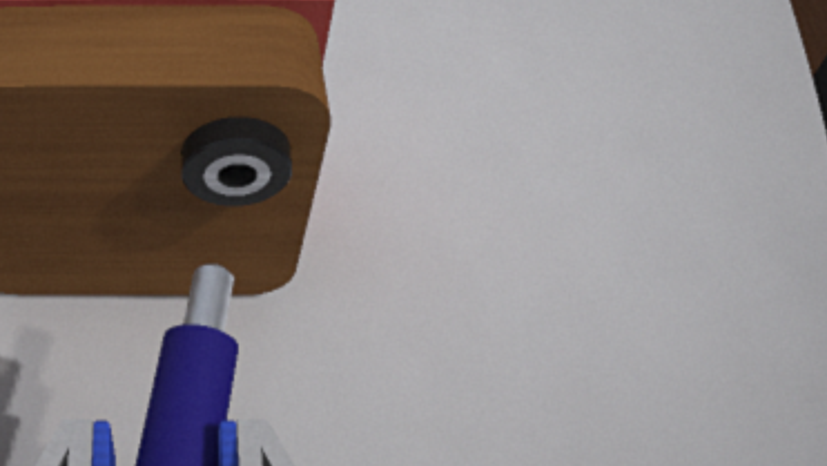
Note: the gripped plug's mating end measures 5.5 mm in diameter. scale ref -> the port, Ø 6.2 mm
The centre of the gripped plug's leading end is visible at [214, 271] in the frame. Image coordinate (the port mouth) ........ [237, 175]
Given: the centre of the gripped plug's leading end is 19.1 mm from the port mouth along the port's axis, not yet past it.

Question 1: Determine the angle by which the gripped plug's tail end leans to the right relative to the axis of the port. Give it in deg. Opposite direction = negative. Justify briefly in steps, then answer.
Tip at [214, 271]
20 mm back along its center line: [188, 406]
If it were straight, that would be at [219, 409]
The difference has a component of 30.1 px to the left
At about 8.05 px/mm, that's 30.1 / 8.05 = 3.7 mm
Its tail end leans asin(3.7 / 20) = 11° that way, so its tip points to the right
=> -11
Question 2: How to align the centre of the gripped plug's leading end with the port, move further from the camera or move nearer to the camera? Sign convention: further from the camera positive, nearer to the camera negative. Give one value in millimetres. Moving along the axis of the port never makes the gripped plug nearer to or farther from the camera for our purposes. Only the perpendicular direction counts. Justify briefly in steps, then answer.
Tip at [214, 271], port at [237, 175]
Gap along the axis ≈ 19.1 mm
Pushed straight in, it lands at [210, 160]
Its miss has a component of 16.3 px nearer to the camera
Scale that way ≈ 4.05 px/mm
Offset = 16.3 / 4.05 = 4.0 mm
=> 4.0
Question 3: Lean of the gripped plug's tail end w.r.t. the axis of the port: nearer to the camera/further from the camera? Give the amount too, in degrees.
Nearer, 2 degrees
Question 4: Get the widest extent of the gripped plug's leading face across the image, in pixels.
28 px
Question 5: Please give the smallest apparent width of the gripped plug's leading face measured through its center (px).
15 px
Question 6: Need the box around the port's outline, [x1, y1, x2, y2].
[216, 163, 257, 187]
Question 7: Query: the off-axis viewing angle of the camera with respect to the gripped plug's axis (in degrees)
59 degrees
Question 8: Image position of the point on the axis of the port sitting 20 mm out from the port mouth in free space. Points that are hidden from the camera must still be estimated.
[244, 290]
